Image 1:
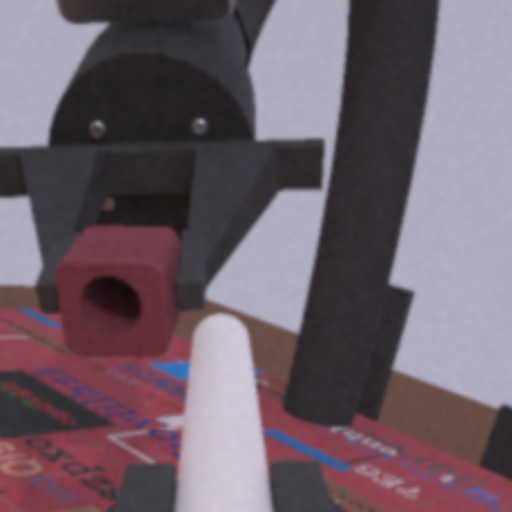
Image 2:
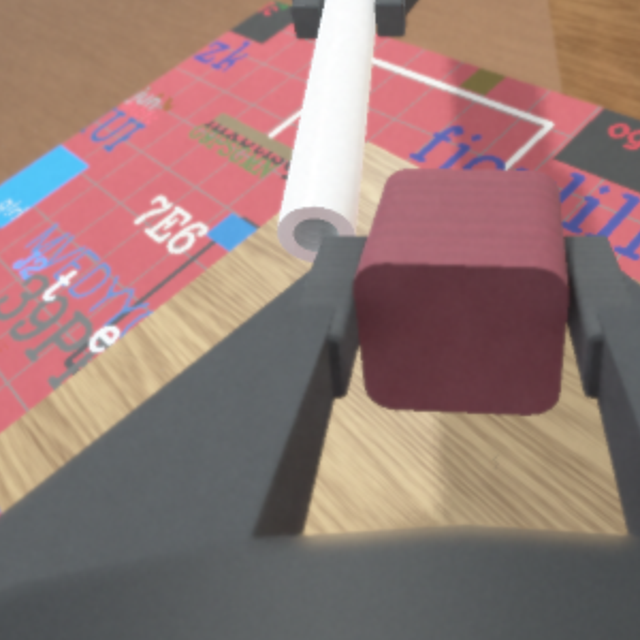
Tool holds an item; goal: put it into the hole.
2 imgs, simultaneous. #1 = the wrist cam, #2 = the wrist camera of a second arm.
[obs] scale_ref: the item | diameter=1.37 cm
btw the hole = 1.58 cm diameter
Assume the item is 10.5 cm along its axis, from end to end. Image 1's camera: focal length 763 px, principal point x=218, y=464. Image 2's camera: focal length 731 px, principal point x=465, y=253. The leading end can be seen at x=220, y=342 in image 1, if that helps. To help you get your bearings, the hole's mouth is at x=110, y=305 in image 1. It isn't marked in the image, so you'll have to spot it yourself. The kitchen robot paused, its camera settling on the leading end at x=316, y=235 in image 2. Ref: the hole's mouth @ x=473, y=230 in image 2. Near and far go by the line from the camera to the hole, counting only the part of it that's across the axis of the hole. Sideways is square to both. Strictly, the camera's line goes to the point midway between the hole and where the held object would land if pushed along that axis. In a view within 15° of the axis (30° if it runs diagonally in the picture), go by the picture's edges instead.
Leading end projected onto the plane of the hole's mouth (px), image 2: x=307, y=256
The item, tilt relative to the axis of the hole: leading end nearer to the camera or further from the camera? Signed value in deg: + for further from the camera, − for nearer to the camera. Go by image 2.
8
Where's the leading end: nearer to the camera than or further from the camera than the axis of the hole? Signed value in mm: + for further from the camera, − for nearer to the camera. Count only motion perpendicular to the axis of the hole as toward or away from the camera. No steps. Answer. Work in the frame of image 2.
14
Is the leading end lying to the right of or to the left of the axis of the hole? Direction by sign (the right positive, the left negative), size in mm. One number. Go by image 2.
-25
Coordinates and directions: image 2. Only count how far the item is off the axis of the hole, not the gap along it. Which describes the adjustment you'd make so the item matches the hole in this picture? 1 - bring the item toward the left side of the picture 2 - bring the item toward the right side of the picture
2
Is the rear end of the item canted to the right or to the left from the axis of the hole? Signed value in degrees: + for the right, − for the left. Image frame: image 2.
-9
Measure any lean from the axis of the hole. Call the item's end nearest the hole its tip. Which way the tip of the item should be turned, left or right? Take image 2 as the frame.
It should be turned to the left.
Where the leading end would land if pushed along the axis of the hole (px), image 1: x=223, y=330
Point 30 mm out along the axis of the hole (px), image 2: x=481, y=149
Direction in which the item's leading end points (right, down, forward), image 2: [0.04, 0.70, -0.72]
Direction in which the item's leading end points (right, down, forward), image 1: [0.00, -0.42, 0.91]
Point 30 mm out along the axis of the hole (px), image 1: x=81, y=360
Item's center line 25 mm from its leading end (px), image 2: x=329, y=151
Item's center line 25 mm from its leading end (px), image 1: x=221, y=373
